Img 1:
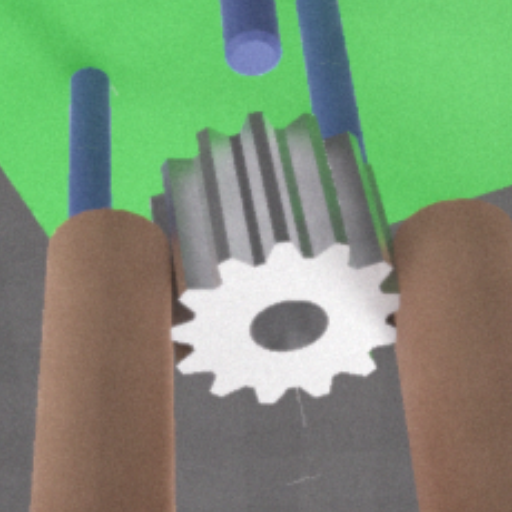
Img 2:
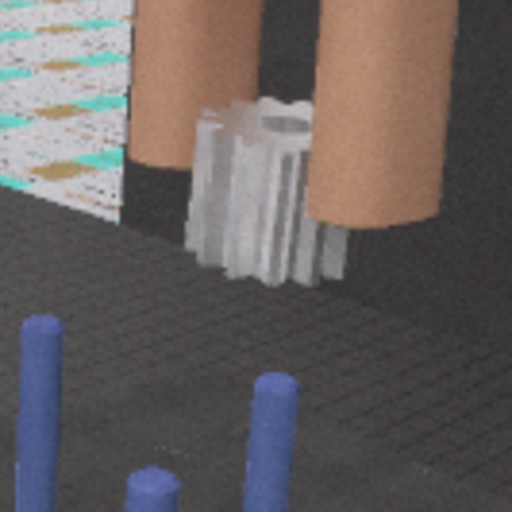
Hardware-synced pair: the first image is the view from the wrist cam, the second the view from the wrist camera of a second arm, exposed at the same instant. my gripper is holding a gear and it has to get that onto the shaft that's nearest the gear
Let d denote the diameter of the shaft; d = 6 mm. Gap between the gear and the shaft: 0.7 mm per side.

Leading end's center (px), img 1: (261, 194)
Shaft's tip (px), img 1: (254, 57)
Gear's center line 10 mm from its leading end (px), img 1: (277, 269)
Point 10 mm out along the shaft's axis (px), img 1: (261, 119)
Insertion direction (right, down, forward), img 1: [-0.03, -0.68, 0.73]
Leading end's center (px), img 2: (271, 251)
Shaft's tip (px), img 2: (278, 379)
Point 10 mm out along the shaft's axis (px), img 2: (284, 307)
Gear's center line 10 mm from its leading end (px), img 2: (280, 177)
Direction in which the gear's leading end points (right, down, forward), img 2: [-0.09, 0.94, 0.33]
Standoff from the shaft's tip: 17.9 mm
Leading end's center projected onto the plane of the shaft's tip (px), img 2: (259, 382)
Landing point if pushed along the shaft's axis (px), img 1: (248, 79)
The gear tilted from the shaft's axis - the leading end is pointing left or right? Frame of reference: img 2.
Left
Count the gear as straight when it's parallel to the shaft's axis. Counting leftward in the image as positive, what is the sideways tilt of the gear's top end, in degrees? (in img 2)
-2°
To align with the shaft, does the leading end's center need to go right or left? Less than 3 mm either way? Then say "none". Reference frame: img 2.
none
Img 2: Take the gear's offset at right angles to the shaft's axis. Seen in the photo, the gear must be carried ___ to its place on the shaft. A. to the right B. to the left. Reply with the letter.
A
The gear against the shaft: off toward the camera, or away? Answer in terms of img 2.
toward the camera
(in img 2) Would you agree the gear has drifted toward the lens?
Yes
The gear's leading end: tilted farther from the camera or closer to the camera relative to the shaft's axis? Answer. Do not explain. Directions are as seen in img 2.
Farther
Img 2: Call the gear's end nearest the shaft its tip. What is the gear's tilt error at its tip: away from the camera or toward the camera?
The tip is off by 4° away from the camera.
